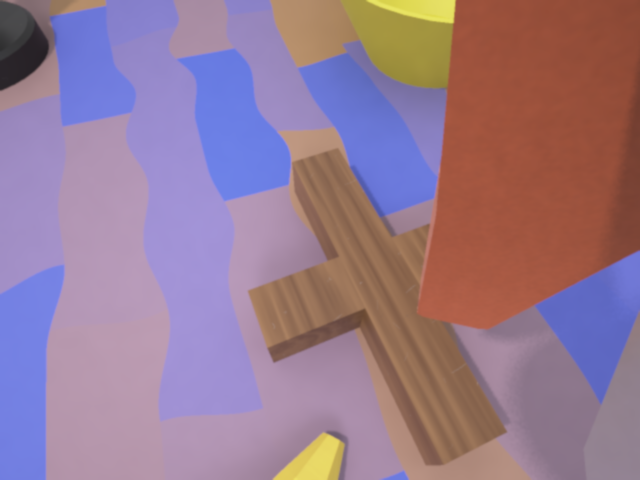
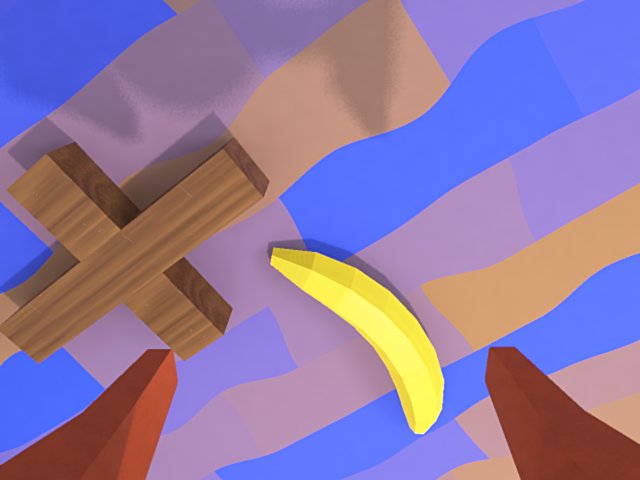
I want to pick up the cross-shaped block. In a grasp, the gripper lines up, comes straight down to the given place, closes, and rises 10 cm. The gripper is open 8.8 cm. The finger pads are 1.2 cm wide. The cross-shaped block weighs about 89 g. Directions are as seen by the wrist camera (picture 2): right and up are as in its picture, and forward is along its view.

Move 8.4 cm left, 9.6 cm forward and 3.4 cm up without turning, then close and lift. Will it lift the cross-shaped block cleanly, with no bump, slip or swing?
Yes

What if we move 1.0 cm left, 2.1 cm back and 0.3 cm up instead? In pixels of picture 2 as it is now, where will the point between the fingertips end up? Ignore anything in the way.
(291, 372)
